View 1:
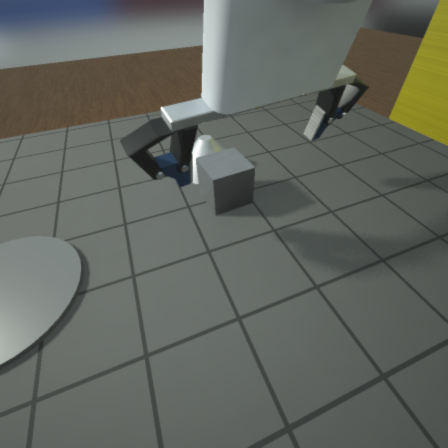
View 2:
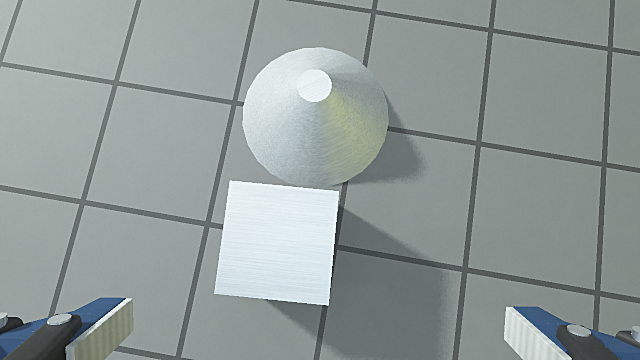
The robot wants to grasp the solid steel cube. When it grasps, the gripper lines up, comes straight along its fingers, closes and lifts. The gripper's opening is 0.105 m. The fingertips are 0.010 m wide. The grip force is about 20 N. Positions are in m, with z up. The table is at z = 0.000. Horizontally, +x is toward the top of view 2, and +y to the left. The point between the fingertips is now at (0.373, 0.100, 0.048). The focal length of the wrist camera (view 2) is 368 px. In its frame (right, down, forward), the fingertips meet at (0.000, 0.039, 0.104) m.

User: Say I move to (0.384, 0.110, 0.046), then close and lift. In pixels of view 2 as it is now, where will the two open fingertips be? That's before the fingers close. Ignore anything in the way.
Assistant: (106, 274) and (461, 282)

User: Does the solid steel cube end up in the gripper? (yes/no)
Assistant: no

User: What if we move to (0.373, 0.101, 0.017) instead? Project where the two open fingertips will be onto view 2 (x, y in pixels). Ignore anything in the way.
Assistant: (172, 297) and (457, 303)

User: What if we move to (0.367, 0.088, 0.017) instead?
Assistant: (207, 314) and (494, 320)

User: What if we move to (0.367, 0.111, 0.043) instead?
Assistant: (103, 332) and (458, 340)
